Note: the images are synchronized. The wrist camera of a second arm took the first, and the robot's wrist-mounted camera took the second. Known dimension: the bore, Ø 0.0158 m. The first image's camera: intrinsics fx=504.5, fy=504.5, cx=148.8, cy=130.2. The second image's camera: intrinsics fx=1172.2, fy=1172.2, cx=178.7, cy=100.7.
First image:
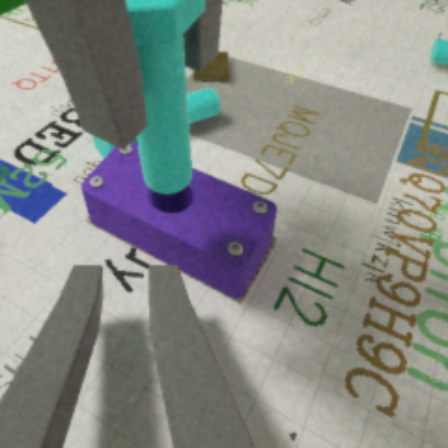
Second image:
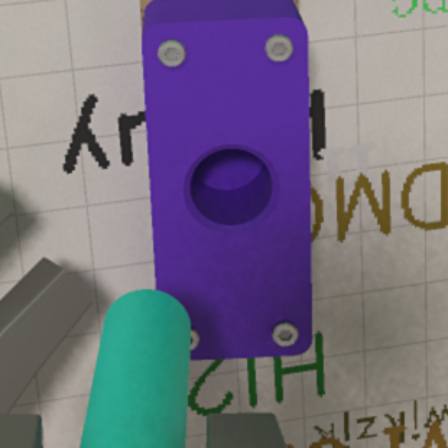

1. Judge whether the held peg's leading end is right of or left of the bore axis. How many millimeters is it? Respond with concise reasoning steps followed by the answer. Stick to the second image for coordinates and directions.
Tip at (147, 328), bore at (231, 189)
Gap along the axis ≈ 33.7 mm
Pushed straight in, it lands at (149, 243)
Its miss has a component of 84.3 px left
Scale that way ≈ 5.21 px/mm
Offset = 84.3 / 5.21 = 16.2 mm
Answer: 16.2 mm left
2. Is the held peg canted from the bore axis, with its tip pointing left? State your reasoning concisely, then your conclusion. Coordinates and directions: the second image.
Tip at (147, 328)
30 mm back along its center line: (134, 432)
If it were straight, that would be at (143, 432)
The difference has a component of 9.0 px left
At about 7.07 px/mm, that's 9.0 / 7.07 = 1.3 mm
Its back end leans asin(1.3 / 30) = 2° that way, so its tip points right
Answer: No
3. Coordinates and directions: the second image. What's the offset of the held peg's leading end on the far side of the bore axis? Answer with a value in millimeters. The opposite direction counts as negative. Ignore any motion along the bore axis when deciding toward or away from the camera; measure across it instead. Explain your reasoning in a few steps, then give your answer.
The second image: tip at (147, 328), bore at (231, 189)
The first image: tip at (168, 174), bore at (172, 193)
Let g be the gap along the axis, d the offset away from the second image's camera, and s the offset to the right in the second image
s ≈ -16.2 mm
In the second image it looks 20.8 mm out along the axis: 0.38 g + 0.92 d + 0.09 s = 20.8
In the first image it looks 5.9 mm out along the axis: 0.62 g - 0.45 d + 0.64 s = 5.9
Solving: g = 33.7 mm, d = 10.3 mm
Answer: 10.3
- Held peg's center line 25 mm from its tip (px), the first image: (160, 114)
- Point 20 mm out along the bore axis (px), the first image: (169, 157)
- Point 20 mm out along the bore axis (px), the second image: (237, 232)
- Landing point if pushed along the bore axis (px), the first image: (173, 237)
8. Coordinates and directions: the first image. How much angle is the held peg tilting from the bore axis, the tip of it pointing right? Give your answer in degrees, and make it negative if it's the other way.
1
